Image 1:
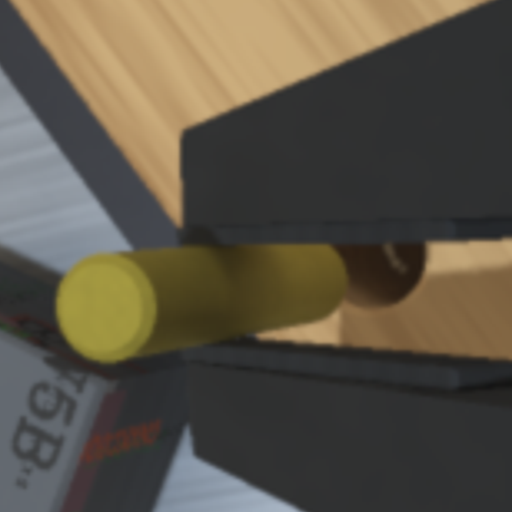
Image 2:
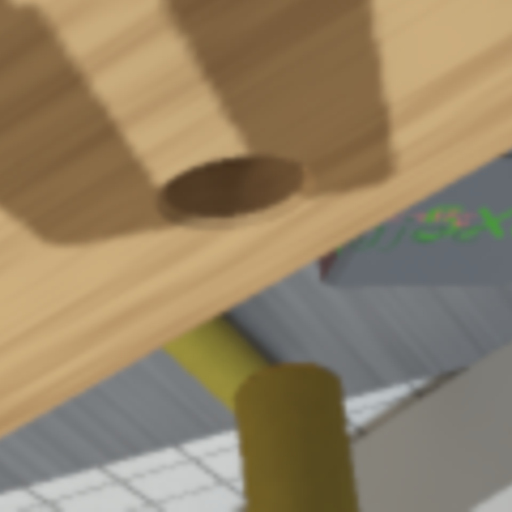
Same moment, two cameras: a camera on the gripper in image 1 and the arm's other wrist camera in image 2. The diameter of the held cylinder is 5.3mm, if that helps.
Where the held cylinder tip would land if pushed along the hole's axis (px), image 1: [356, 273]
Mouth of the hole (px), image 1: [370, 254]
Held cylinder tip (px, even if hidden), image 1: [308, 280]
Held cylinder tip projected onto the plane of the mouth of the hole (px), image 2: [262, 197]
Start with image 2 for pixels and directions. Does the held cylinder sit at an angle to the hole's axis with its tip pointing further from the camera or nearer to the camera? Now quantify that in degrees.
0.0 degrees
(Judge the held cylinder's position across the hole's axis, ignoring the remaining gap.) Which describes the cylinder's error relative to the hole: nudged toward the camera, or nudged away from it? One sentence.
It's nudged away from the camera.
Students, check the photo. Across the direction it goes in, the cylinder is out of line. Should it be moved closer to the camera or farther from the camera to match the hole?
Closer
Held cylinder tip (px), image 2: [286, 380]
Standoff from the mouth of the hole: 10 mm
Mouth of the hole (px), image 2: [235, 193]
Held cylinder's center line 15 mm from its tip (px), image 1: [216, 292]
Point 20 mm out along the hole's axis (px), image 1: [262, 266]
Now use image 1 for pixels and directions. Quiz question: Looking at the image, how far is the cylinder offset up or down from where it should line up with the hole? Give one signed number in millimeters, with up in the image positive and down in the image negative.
-1 mm
